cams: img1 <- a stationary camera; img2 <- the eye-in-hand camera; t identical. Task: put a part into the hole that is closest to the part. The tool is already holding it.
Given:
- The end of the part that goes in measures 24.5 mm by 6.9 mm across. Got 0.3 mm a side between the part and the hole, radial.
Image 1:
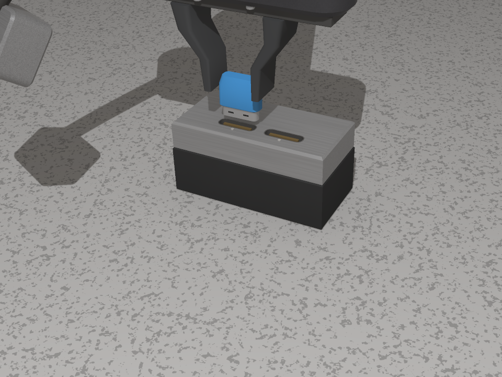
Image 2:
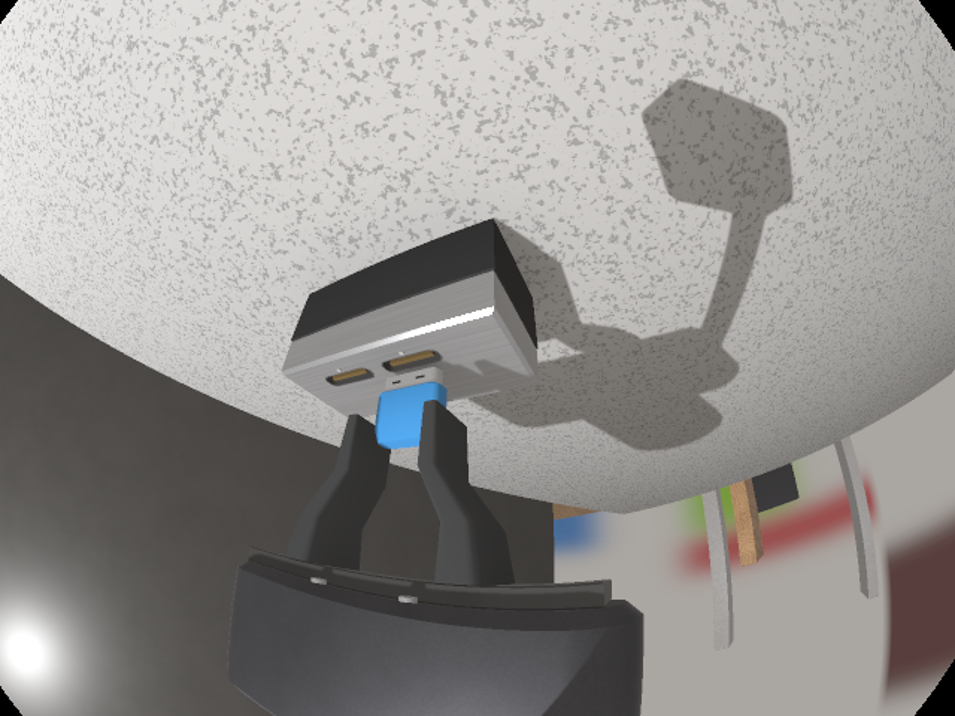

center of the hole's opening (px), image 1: (237, 124)
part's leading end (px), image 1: (241, 116)
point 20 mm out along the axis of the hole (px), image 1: (236, 96)
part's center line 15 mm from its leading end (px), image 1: (240, 94)
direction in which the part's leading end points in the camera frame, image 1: [0.01, 0.85, 0.52]
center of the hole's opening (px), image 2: (411, 361)
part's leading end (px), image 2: (413, 376)
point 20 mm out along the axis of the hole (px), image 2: (404, 408)
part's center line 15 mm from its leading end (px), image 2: (410, 411)
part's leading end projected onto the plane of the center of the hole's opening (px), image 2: (415, 367)
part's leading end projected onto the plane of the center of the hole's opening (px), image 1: (241, 122)

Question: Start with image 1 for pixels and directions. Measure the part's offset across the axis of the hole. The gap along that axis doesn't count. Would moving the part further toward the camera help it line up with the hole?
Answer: Yes

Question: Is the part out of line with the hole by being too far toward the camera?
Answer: No

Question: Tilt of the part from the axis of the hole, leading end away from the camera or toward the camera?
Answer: toward

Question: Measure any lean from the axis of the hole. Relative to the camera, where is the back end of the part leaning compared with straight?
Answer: Away from the camera
